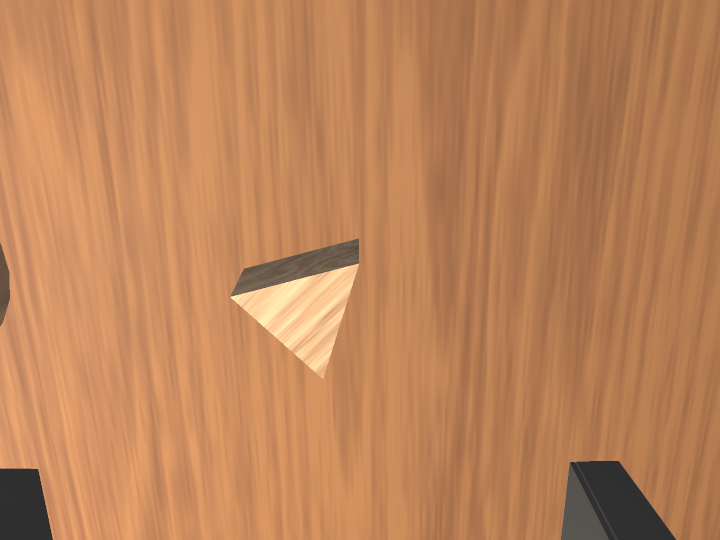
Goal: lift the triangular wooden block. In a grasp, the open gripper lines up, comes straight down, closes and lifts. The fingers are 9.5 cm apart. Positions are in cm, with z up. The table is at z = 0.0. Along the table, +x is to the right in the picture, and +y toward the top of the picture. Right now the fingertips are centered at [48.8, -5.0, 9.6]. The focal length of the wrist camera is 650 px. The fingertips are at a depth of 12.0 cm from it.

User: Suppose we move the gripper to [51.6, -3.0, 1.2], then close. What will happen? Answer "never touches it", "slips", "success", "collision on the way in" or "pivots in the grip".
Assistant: collision on the way in
